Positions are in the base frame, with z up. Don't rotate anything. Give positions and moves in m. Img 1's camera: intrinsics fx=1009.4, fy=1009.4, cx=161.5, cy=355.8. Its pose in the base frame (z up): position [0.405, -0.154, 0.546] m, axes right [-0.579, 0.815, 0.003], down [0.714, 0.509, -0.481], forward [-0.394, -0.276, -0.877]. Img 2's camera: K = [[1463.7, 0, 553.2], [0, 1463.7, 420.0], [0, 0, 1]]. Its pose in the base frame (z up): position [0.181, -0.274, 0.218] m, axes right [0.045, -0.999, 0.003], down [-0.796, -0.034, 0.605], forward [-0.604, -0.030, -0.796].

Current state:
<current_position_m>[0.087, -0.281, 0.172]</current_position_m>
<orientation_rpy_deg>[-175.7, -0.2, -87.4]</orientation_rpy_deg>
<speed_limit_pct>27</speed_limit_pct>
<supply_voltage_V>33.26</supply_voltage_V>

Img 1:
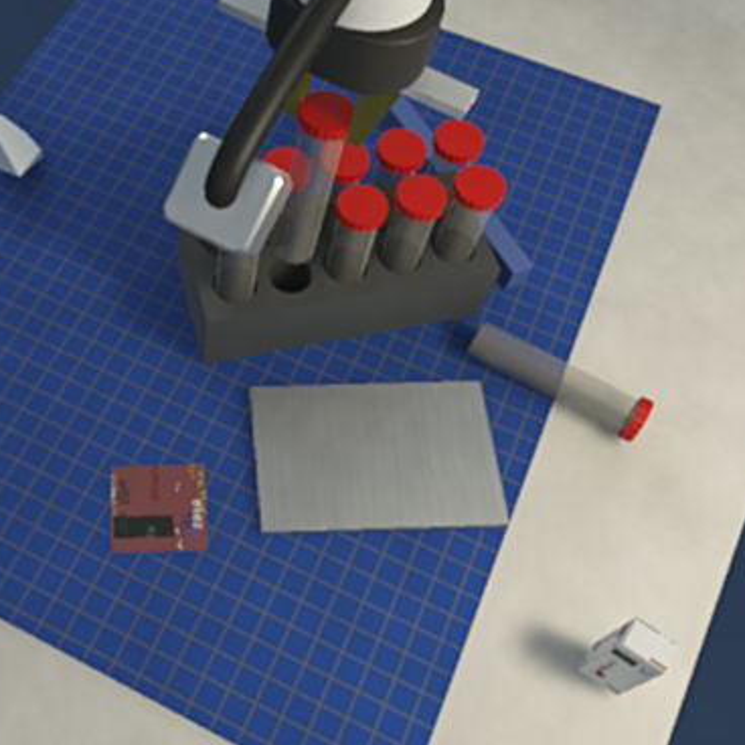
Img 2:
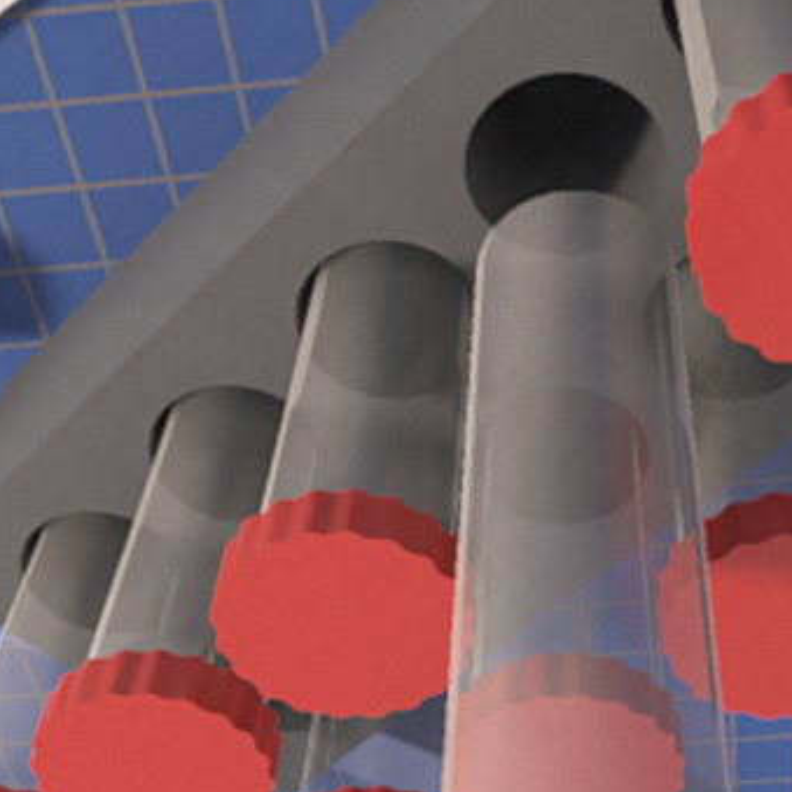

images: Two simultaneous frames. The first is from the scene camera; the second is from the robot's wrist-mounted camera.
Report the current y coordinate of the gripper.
-0.281
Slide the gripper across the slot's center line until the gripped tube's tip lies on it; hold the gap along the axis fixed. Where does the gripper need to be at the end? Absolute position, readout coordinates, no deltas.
[0.086, -0.280, 0.172]
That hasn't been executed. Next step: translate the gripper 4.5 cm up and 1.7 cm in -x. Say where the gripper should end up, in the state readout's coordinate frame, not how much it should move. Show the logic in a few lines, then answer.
Now at [0.087, -0.281, 0.172]
Move by [-0.017, 0.000, 0.045]
x: 0.087 - 0.017 = 0.070
y: -0.281 + 0.000 = -0.281
z: 0.172 + 0.045 = 0.217
Answer: [0.070, -0.281, 0.217]
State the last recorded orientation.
[-175.7, -0.2, -87.4]
